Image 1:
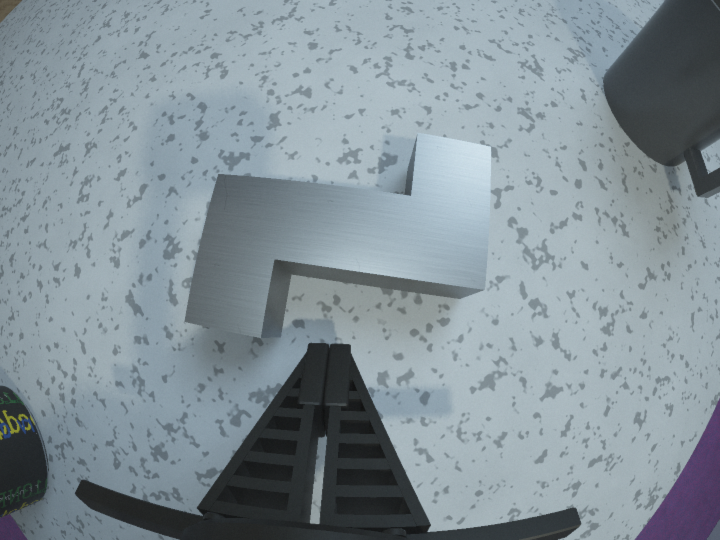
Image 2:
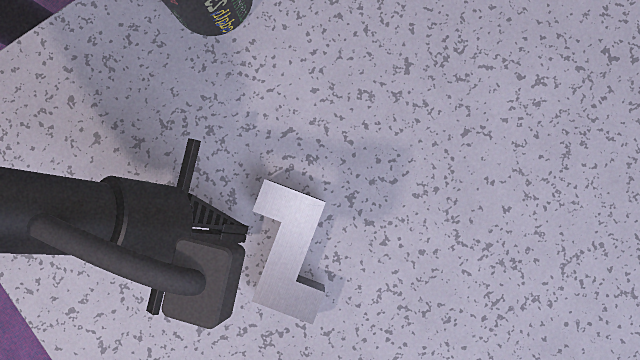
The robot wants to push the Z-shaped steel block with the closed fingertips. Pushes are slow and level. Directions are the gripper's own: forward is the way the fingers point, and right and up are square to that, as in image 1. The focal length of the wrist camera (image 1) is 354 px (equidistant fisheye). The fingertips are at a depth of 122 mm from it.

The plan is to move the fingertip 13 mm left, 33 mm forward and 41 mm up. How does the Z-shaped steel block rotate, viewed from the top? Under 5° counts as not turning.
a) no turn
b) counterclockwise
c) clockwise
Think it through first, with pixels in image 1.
The push goes from (330, 361) to (299, 218).
In image 1, it goes mostly up.
The center of mass is at (345, 238).
The push's line passes left of the center of mass.
Pushing up, left of the center of mass, turns it clockwise.
Answer: c

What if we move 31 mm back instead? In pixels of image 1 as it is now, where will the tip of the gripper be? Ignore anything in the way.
(322, 434)
